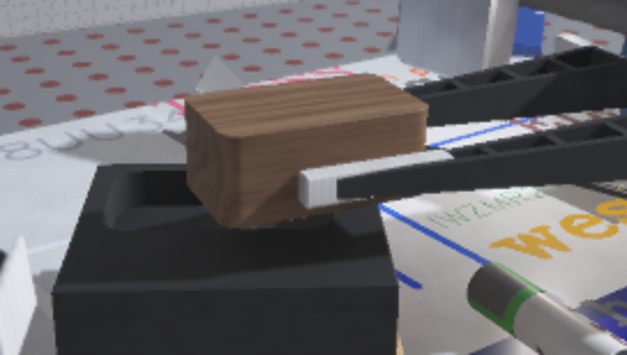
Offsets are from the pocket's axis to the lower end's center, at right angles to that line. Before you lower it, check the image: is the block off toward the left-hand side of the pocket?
No
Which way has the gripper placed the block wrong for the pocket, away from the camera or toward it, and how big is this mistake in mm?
Toward the camera, 21.8 mm.
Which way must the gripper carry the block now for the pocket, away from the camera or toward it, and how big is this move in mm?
Away from the camera, 21.8 mm.
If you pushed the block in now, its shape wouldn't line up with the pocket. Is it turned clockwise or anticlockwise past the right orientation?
It's turned anticlockwise past it.
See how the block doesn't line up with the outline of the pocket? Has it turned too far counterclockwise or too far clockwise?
counterclockwise
